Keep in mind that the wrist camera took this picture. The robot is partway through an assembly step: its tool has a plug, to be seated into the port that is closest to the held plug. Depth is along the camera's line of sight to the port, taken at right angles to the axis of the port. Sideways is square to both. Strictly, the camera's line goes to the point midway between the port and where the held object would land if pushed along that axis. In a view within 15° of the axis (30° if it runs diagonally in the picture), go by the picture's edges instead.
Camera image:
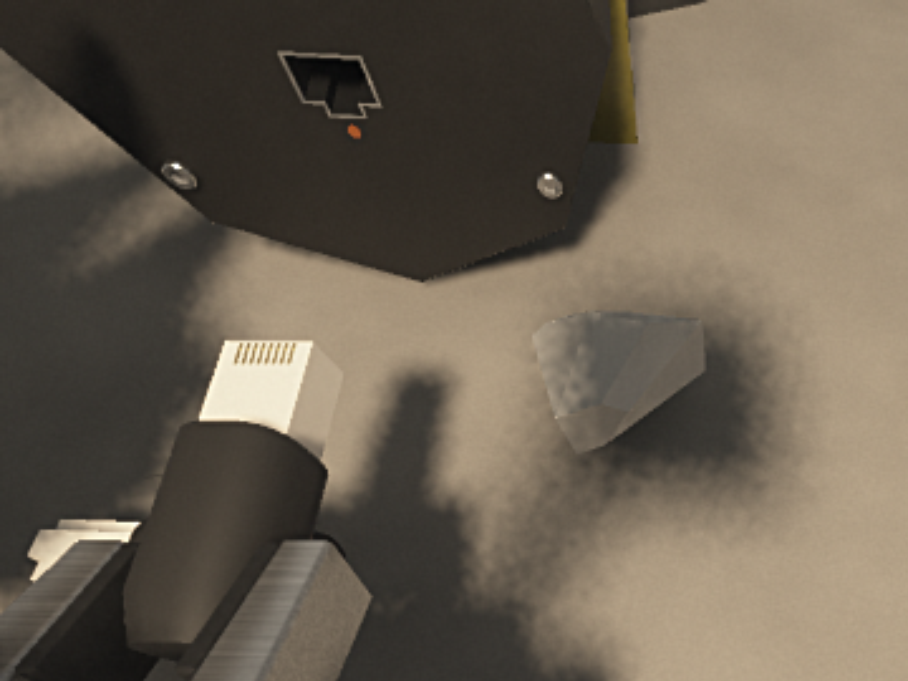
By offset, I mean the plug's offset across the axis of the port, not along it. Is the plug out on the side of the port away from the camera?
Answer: No

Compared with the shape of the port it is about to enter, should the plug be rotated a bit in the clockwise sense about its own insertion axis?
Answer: Yes

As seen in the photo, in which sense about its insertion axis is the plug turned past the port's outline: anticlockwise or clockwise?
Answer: anticlockwise

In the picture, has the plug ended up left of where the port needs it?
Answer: No

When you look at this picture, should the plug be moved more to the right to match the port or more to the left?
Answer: left

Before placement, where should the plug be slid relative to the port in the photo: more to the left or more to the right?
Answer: It should be slid more to the left.

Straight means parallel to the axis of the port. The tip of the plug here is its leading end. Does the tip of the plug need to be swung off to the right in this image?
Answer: No.

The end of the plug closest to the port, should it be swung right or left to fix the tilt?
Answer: It should be swung left.

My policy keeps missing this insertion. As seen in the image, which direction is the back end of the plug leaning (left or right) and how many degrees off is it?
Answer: Left, 3 degrees

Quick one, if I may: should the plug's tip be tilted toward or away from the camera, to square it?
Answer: Away
